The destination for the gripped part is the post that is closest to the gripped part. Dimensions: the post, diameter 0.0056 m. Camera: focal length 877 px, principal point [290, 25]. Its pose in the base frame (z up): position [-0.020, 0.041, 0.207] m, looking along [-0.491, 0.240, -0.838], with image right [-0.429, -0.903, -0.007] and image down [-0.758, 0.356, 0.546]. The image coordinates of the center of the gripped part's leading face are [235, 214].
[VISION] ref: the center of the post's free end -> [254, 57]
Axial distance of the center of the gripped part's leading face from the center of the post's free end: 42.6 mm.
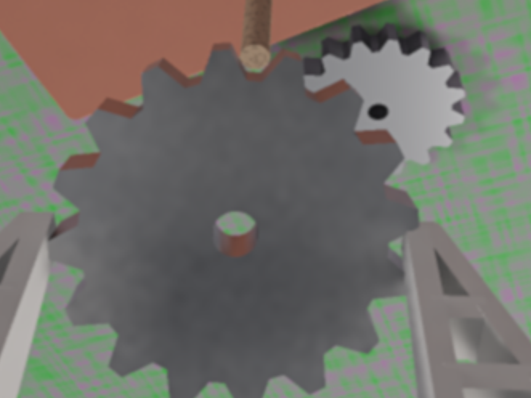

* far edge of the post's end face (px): [254, 69]
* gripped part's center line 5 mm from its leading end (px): [235, 225]
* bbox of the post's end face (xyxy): [240, 44, 269, 69]
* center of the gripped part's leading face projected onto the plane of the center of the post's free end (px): [249, 46]
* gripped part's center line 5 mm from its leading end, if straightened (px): [233, 240]
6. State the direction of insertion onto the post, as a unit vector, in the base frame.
[0.00, 0.00, -1.00]
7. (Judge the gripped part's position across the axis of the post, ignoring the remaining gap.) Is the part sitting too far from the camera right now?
No
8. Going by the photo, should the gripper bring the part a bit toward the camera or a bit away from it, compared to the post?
A bit away from the camera, 2.2 mm.
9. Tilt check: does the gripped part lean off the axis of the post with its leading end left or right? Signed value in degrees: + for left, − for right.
1.2
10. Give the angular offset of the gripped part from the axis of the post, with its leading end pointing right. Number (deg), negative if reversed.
-1.2
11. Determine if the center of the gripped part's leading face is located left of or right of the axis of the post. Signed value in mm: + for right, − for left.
-1.2
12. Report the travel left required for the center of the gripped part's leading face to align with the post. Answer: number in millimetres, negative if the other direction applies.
-1.2
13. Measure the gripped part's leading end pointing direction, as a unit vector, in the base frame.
[-0.39, 0.26, -0.88]
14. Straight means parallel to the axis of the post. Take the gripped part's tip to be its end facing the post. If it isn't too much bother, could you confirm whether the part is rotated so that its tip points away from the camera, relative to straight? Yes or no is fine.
Yes
